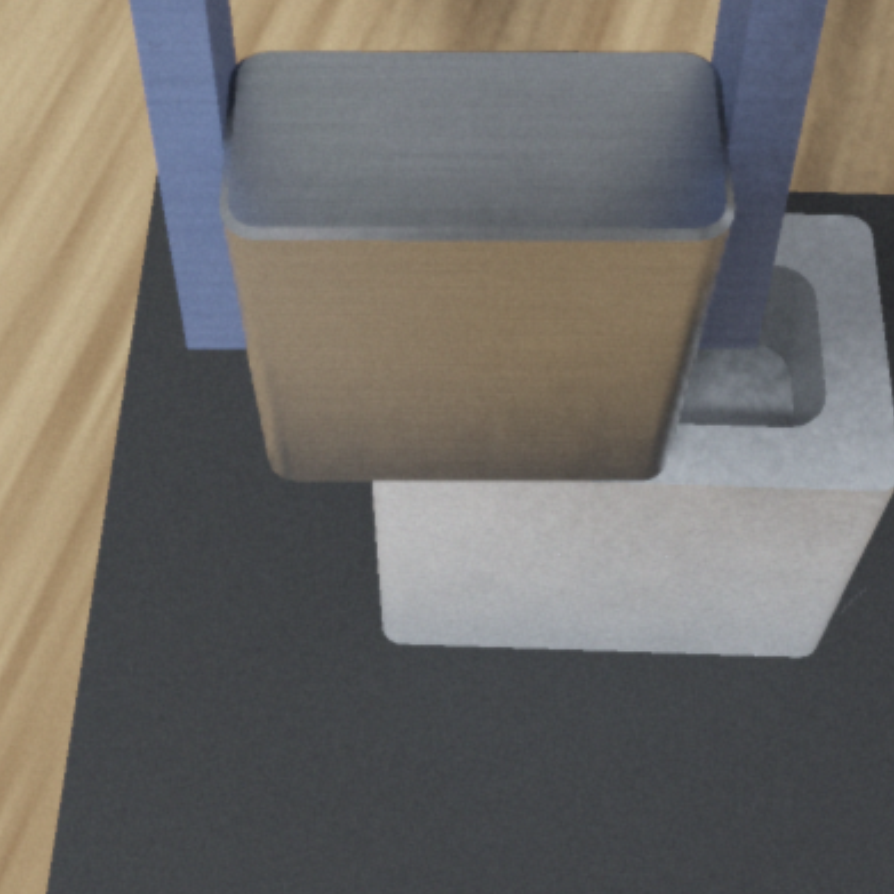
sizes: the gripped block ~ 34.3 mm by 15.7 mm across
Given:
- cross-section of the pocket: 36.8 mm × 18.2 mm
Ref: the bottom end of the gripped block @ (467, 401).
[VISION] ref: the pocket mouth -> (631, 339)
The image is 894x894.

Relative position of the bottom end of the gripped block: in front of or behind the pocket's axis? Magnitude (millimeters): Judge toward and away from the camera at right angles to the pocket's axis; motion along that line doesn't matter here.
in front, 15.2 mm
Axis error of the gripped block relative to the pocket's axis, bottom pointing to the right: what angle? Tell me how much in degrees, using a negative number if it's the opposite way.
0
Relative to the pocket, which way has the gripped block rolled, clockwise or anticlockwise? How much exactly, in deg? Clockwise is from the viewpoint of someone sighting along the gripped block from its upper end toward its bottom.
anticlockwise, 2°
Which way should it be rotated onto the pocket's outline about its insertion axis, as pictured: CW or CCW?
CW
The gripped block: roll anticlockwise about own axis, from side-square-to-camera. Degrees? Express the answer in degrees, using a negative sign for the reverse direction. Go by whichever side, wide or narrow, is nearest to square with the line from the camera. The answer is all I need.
2
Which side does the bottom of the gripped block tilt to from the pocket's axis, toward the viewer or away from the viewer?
away
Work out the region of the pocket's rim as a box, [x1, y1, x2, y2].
[438, 255, 829, 428]
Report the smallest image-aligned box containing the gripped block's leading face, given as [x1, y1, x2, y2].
[273, 328, 662, 477]
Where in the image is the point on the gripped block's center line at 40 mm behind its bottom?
(476, 140)
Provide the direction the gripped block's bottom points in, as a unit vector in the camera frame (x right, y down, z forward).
[0.00, 0.53, 0.85]
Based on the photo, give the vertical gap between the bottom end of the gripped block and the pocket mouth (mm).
11.9 mm
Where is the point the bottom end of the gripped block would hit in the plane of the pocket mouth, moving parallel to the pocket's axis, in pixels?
(465, 462)
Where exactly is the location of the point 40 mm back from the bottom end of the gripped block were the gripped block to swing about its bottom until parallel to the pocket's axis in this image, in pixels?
(475, 122)
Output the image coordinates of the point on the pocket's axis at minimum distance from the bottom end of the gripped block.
(643, 273)
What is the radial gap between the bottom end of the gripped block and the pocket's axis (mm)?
20.9 mm
